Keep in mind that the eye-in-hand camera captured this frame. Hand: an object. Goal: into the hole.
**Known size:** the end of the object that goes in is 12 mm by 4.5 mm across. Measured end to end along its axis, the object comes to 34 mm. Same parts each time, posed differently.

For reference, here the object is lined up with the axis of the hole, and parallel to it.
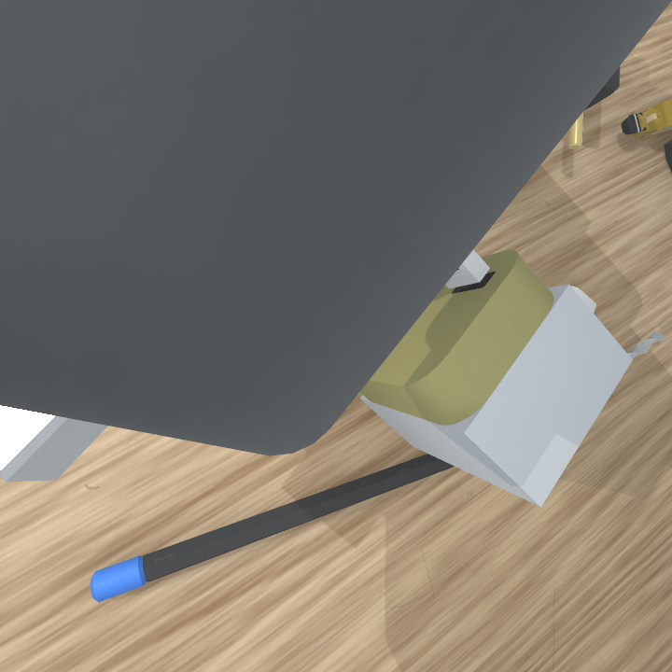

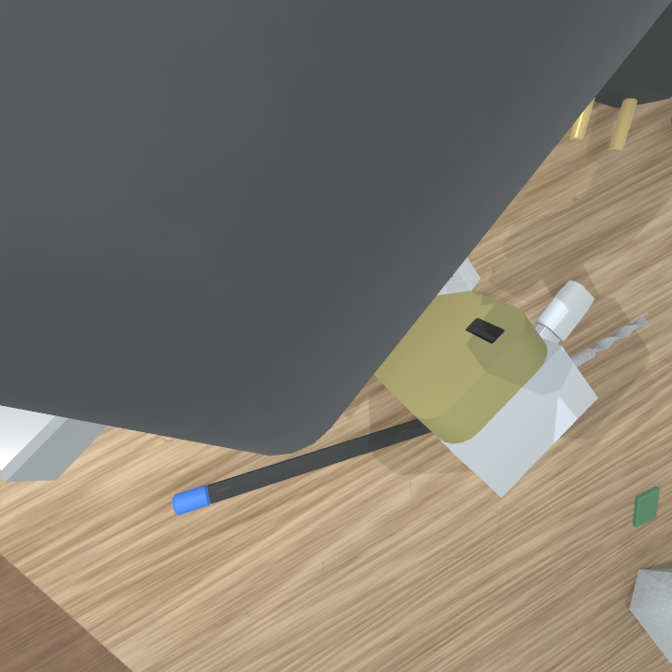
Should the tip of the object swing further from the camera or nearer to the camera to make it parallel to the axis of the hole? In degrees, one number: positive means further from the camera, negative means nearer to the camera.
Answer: 8
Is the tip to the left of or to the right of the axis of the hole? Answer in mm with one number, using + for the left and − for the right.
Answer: -1.4
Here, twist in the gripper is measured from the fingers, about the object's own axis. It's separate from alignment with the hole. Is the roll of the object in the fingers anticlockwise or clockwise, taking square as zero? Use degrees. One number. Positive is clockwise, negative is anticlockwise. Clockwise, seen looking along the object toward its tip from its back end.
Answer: -7
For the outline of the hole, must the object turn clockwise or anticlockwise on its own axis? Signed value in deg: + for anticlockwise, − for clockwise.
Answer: -21
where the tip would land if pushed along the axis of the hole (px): (501, 343)
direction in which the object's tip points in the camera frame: [0.61, 0.72, 0.34]
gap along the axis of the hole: 22.1 mm

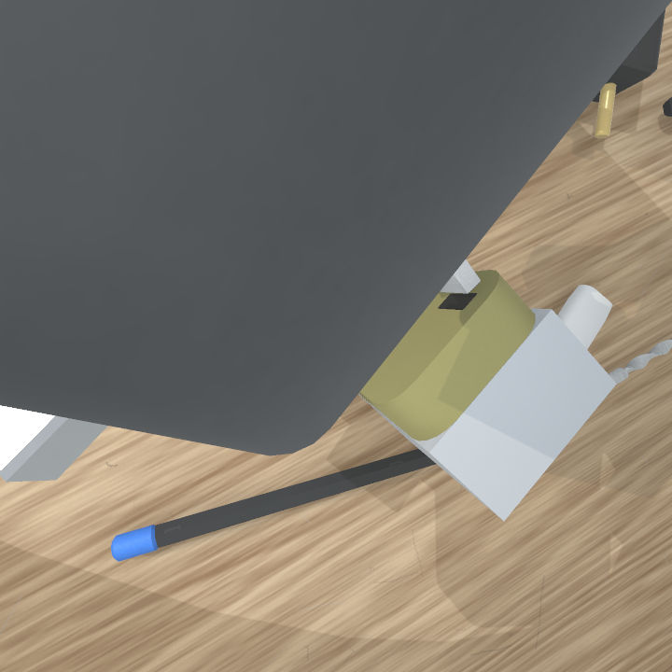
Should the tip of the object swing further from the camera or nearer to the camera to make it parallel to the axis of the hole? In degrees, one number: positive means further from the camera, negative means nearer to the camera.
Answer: -2
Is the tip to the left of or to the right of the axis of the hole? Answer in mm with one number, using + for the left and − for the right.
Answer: -2.8
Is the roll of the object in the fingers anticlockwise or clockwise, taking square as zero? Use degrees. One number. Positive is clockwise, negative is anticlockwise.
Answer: 8
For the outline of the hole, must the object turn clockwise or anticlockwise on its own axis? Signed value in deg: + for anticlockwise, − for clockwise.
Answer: -1
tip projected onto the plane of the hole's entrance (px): (464, 291)
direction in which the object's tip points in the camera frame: [0.63, 0.72, 0.28]
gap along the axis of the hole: 1.6 mm

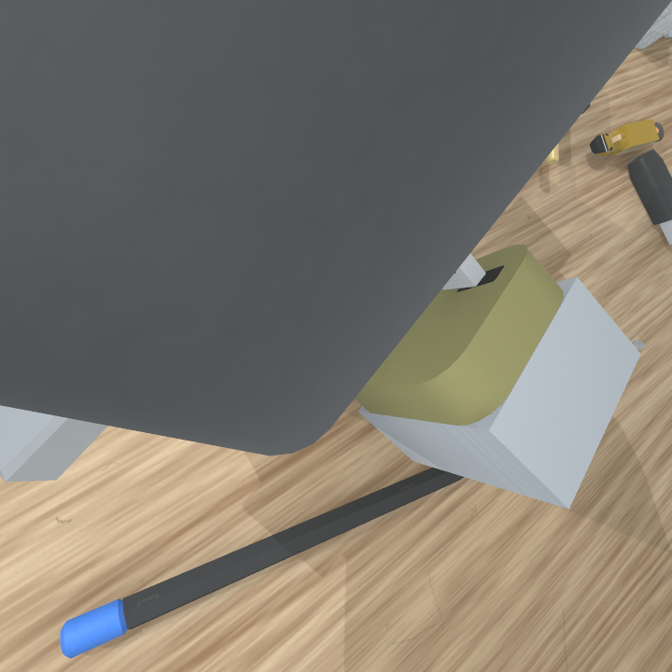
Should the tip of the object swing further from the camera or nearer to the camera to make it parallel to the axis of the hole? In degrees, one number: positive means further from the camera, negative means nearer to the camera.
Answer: -4
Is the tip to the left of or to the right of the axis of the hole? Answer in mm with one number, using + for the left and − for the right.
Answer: 3.0
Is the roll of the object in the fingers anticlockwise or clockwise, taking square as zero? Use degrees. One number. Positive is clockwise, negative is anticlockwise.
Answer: 0
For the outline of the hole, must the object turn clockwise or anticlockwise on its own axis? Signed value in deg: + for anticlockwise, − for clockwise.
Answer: 7
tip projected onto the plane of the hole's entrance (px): (465, 284)
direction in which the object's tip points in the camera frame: [0.67, 0.68, 0.30]
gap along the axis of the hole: 0.6 mm

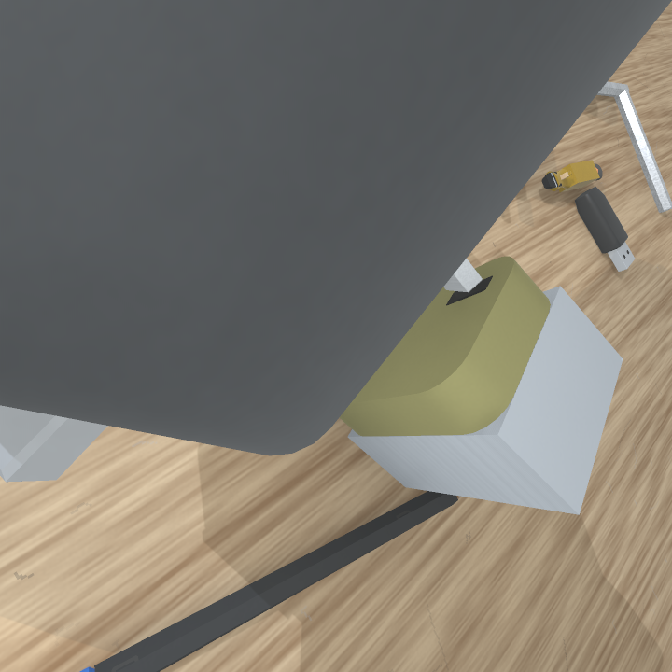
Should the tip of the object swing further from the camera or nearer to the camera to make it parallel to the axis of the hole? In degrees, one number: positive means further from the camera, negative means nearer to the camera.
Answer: 2
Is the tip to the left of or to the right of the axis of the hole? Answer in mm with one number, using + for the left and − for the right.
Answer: -0.1
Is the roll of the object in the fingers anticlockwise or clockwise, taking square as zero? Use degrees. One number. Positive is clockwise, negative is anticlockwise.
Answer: 14
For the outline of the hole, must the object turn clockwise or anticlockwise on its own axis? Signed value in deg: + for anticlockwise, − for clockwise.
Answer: 29
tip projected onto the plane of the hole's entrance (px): (468, 290)
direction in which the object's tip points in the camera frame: [0.66, 0.73, 0.21]
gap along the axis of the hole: 1.8 mm

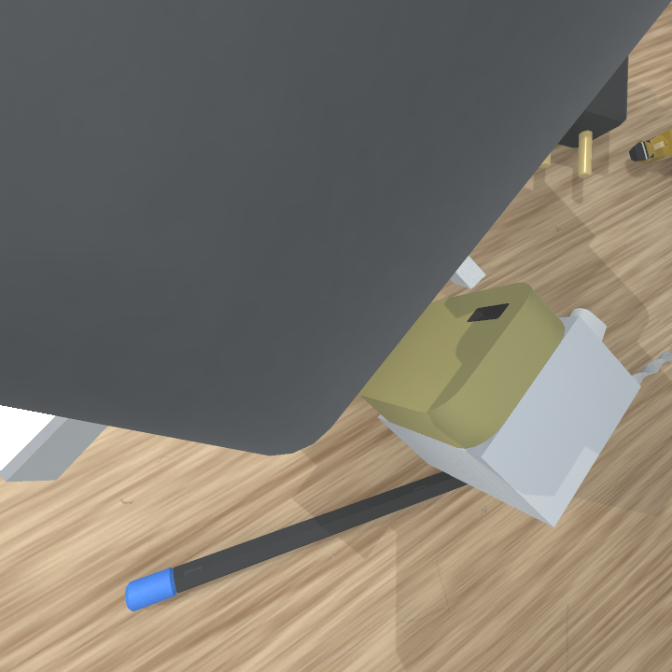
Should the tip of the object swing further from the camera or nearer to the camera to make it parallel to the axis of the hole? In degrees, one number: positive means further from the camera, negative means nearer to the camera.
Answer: -2
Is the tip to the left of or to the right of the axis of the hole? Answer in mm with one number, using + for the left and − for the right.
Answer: -2.2
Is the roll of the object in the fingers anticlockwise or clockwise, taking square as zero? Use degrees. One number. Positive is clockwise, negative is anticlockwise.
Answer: 21
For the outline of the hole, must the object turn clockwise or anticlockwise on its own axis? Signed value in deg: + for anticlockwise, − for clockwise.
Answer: 21
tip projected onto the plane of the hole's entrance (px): (498, 311)
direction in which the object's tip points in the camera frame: [0.71, 0.67, 0.22]
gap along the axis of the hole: 11.0 mm

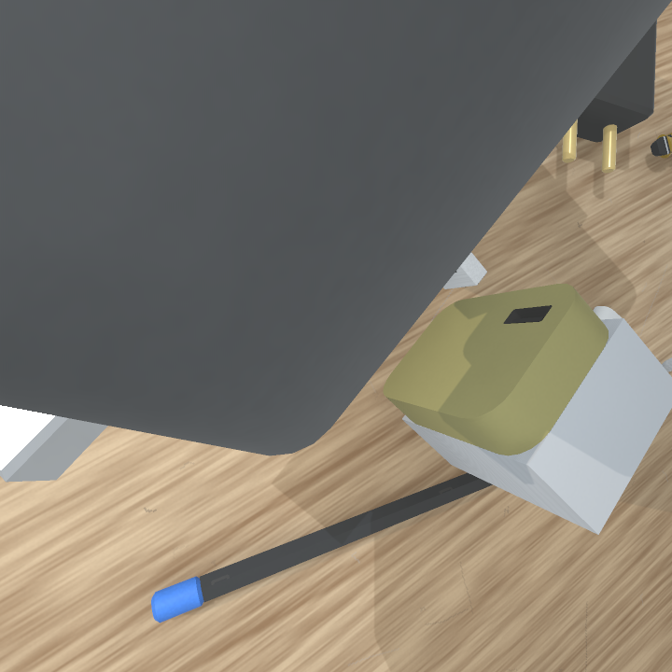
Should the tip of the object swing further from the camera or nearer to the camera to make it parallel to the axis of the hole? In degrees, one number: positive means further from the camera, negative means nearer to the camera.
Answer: -3
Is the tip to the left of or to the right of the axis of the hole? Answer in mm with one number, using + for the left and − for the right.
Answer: 5.2
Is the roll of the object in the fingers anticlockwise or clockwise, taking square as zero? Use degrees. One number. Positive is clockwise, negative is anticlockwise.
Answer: 0
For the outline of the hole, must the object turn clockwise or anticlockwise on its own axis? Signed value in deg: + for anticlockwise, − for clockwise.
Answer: 0
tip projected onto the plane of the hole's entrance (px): (508, 328)
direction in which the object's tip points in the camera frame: [0.68, 0.67, 0.29]
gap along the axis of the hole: 16.6 mm

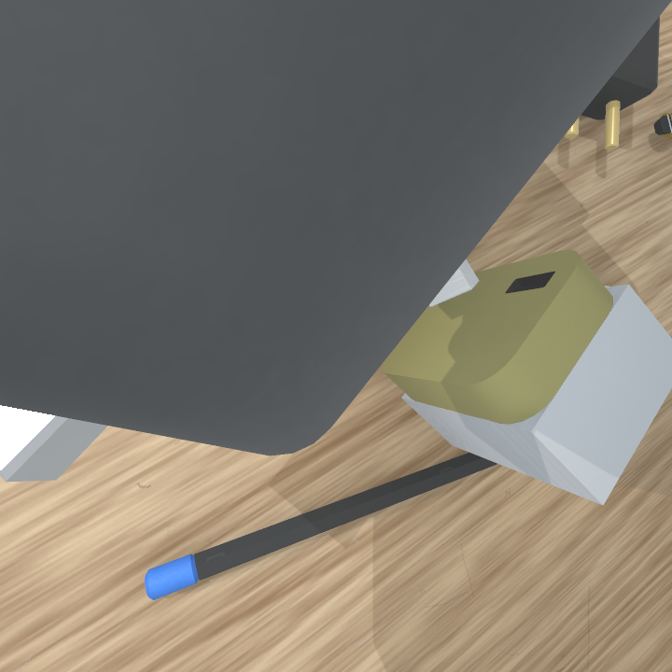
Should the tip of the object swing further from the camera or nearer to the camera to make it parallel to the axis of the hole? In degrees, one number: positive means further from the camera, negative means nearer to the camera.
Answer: 10
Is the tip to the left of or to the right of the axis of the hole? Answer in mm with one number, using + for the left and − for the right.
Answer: 13.9
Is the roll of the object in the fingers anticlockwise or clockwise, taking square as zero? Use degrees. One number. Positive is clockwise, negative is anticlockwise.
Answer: -23
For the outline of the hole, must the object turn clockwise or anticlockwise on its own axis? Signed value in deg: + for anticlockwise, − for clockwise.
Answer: -23
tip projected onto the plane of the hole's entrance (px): (486, 329)
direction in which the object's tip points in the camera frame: [0.55, 0.83, 0.12]
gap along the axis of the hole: 11.9 mm
